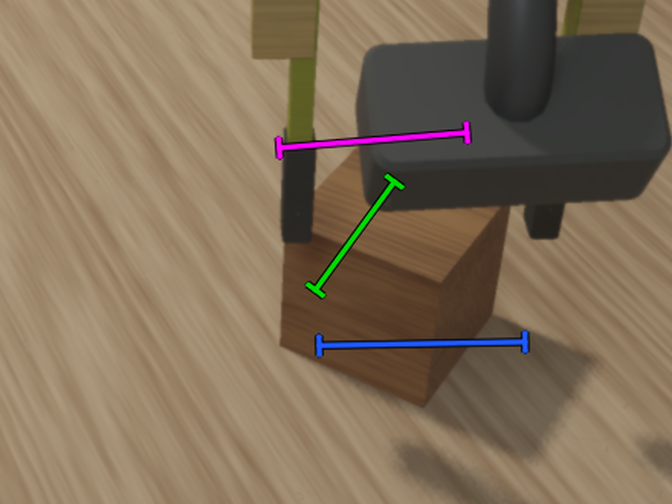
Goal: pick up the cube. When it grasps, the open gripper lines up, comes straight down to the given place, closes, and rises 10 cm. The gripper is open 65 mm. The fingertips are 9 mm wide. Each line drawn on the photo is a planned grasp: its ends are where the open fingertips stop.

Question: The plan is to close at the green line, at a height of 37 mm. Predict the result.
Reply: It's held firmly, and lifts cleanly.
